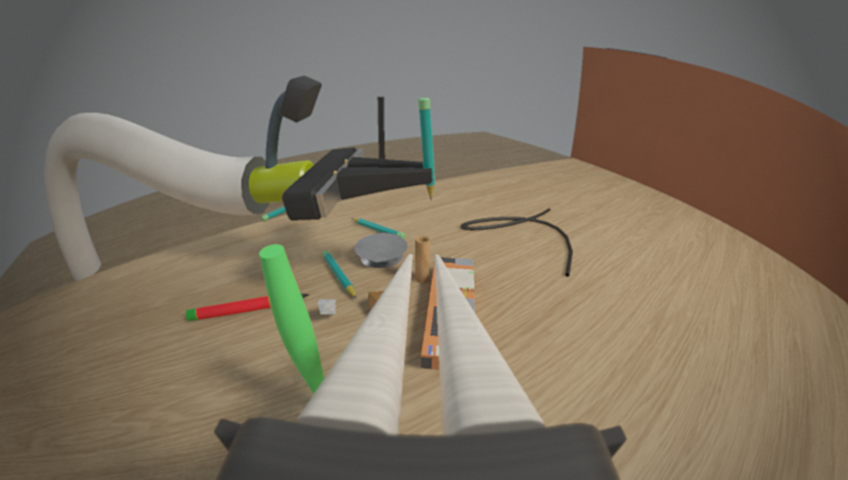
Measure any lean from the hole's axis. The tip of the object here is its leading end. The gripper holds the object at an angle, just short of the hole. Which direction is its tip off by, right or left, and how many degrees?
Right, 5 degrees
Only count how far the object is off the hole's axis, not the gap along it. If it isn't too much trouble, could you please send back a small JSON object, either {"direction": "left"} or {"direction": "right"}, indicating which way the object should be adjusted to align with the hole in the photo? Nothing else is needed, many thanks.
{"direction": "left"}
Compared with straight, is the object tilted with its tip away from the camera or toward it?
It's tilted with its tip away from the camera.
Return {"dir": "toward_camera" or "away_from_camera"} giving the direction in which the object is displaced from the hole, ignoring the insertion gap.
{"dir": "away_from_camera"}
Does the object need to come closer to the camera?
Yes.
